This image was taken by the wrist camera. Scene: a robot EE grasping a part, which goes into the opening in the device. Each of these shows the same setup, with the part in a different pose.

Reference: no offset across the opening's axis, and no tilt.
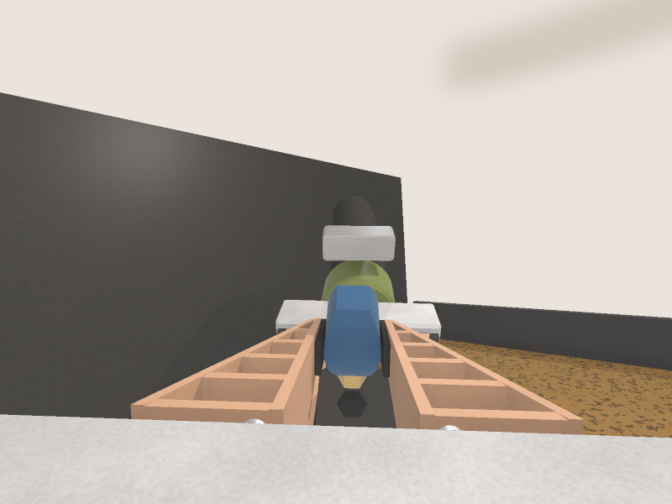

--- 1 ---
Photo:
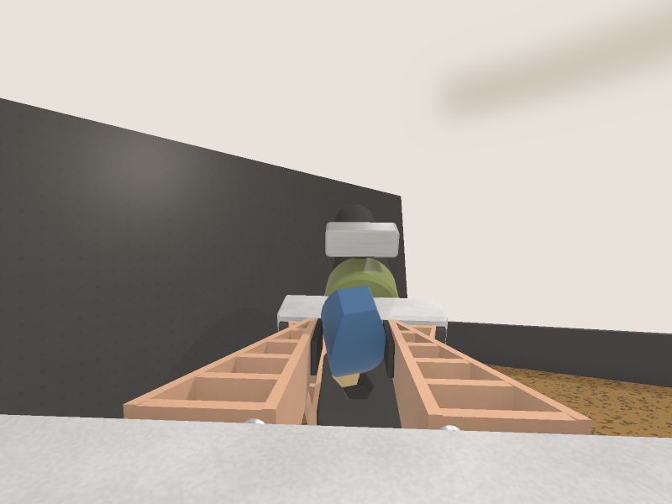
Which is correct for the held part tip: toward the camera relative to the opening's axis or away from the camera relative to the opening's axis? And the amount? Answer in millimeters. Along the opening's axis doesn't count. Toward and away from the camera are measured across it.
1 mm toward
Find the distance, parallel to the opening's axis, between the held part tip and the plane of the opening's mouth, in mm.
11 mm

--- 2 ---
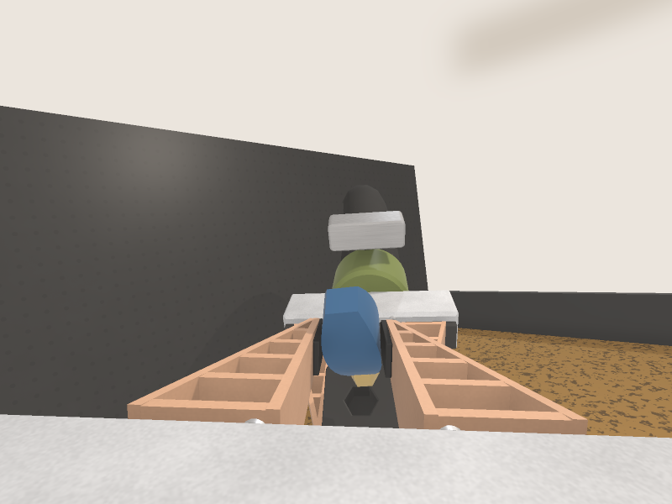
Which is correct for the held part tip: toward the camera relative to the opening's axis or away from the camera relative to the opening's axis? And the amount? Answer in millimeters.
6 mm away
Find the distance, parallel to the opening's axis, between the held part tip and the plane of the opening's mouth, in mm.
12 mm

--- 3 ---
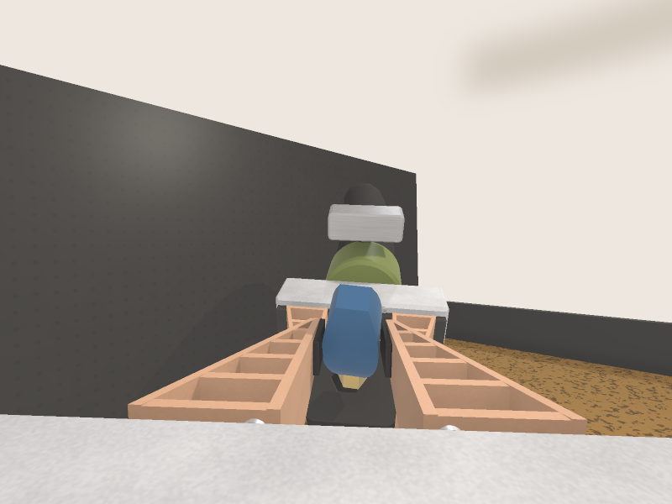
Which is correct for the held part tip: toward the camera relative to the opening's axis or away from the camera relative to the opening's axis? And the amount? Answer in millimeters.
3 mm toward
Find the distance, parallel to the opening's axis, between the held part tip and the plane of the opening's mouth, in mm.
6 mm

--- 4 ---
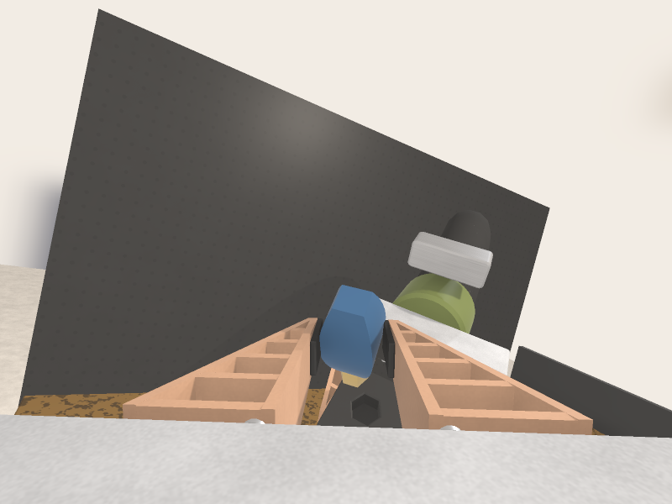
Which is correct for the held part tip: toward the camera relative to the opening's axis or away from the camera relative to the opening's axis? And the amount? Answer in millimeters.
5 mm away
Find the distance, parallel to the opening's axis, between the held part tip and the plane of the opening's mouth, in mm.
24 mm

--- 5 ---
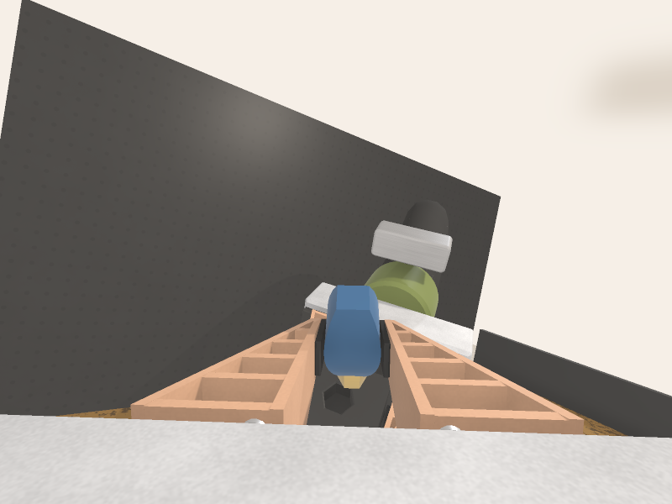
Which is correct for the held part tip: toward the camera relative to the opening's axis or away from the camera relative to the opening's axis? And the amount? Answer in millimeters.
2 mm away
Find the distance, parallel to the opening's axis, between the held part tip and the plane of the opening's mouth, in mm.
18 mm
